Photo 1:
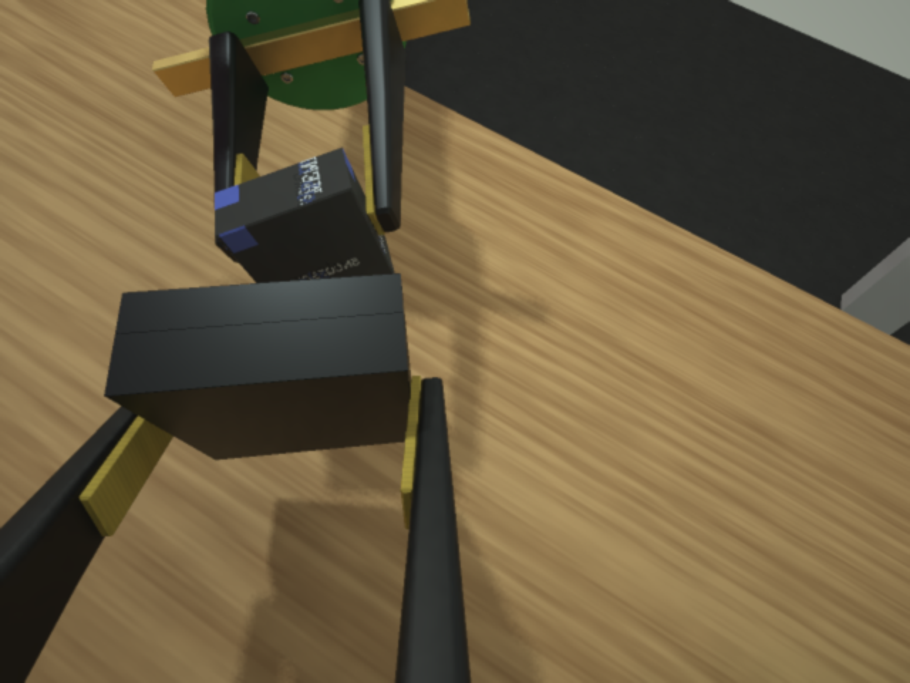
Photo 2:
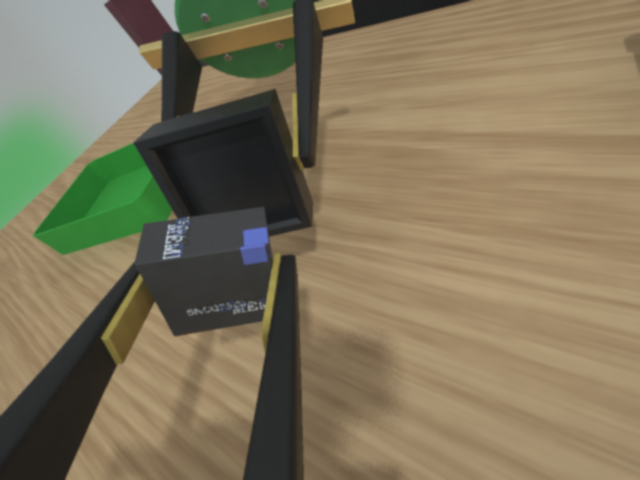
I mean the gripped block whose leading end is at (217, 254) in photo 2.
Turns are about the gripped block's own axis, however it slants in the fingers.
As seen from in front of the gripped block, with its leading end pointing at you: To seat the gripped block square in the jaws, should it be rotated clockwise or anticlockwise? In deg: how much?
Clockwise, 1 degree
